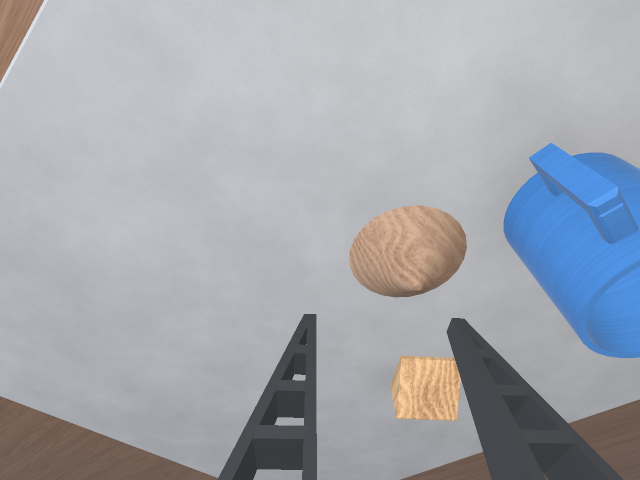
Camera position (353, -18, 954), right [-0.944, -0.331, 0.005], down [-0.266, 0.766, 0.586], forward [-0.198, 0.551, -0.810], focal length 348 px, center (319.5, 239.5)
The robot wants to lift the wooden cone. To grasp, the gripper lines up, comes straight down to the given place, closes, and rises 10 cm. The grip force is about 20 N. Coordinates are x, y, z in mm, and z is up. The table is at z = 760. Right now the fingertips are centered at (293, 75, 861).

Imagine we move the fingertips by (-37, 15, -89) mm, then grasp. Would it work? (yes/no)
no

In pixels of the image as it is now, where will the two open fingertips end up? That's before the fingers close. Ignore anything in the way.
(362, 241) and (443, 243)

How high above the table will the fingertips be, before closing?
12 mm

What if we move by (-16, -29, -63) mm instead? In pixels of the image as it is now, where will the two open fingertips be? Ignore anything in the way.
(364, 195) and (468, 199)

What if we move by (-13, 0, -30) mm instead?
(341, 277) and (452, 280)

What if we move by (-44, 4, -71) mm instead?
(384, 248) and (472, 251)

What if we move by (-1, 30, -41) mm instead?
(300, 298) and (398, 301)
